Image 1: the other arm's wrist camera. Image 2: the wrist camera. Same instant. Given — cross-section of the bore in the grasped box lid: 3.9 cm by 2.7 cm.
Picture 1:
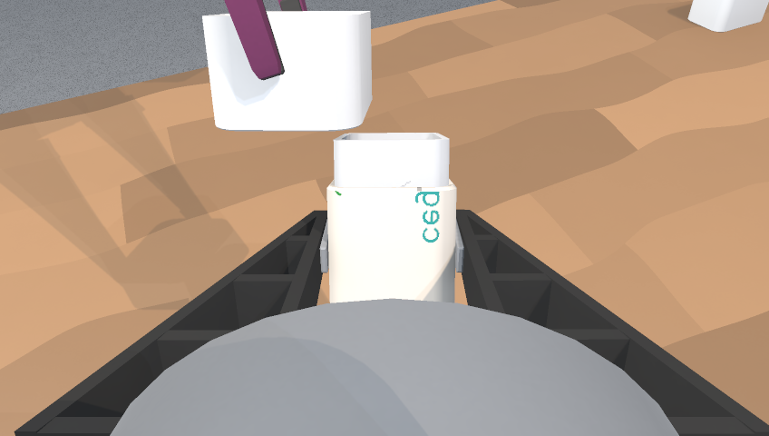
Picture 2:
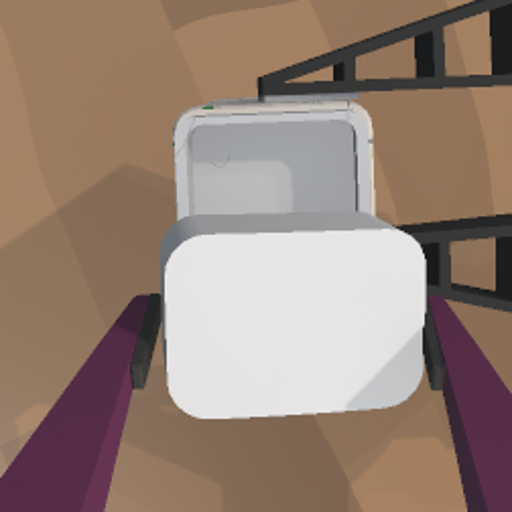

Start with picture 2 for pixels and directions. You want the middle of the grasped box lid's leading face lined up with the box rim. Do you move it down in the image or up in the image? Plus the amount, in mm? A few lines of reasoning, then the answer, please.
Leading end at (277, 295), box rim at (272, 179)
Gap along the axis ≈ 6.0 mm
Pushed straight on, it lands at (277, 288)
Its miss has a component of 108.8 px down in the image
Scale that way ≈ 5.09 px/mm
Offset = 108.8 / 5.09 = 21.4 mm
So: 21.4 mm up

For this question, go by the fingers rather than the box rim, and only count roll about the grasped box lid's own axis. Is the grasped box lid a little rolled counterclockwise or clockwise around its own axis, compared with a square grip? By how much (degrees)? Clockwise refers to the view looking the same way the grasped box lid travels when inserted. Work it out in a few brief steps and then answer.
Across its leading end, its midline runs from (160, 299) to (388, 290)
Square in the fingers, that would run from (160, 299) to (388, 290)
So it's rolled about 0°
So: 0 degrees

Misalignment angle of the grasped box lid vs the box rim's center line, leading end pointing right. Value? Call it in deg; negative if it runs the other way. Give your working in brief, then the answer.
Leading end at (277, 295)
20 mm back along its center line: (296, 322)
If it were straight, that would be at (274, 323)
The difference has a component of 21.7 px right
At about 6.01 px/mm, that's 21.7 / 6.01 = 3.6 mm
Its tail end leans asin(3.6 / 20) = 10° that way, so its leading end points left
So: -10

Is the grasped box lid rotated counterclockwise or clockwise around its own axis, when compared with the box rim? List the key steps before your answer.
Across its leading end, its midline runs from (160, 299) to (388, 290)
Matched to the box rim, that would run from (160, 303) to (388, 285)
So it's rolled about 2° clockwise
So: Clockwise

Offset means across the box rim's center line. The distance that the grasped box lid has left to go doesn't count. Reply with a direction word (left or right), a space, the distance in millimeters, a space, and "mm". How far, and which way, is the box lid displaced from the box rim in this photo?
right 0.9 mm

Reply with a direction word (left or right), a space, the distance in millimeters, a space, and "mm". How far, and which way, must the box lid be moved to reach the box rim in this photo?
left 0.9 mm
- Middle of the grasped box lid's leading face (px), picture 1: (302, 111)
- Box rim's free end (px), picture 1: (391, 135)
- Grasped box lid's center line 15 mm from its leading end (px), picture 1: (298, 46)
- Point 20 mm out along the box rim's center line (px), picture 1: (390, 50)
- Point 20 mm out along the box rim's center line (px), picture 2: (269, 192)
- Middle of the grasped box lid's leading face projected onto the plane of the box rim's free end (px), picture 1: (303, 136)
